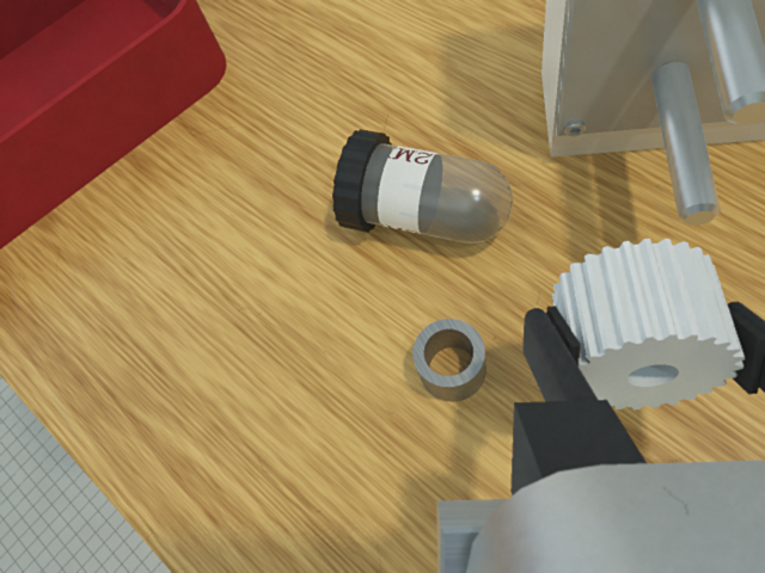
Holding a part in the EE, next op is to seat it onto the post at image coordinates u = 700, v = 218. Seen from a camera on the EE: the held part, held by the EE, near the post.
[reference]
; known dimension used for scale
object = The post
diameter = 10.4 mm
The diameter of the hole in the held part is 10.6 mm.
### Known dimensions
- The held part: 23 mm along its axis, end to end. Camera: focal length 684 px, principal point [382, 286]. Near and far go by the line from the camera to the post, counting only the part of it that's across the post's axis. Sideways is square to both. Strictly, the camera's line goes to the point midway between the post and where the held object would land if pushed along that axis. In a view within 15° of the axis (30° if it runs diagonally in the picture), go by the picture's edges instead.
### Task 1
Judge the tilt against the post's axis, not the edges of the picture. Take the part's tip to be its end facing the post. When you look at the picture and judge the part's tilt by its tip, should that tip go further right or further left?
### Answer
The tip should go further right.

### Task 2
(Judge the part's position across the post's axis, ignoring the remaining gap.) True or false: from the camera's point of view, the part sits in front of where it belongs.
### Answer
True

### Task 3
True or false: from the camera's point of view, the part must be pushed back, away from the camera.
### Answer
True

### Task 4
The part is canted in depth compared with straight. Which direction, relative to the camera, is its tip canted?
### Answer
Away from the camera

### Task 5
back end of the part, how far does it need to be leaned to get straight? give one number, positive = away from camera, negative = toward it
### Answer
+8°

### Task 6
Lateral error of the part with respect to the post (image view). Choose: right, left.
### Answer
Left

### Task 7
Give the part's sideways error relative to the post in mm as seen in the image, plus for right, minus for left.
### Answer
-18 mm

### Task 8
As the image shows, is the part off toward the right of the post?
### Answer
No
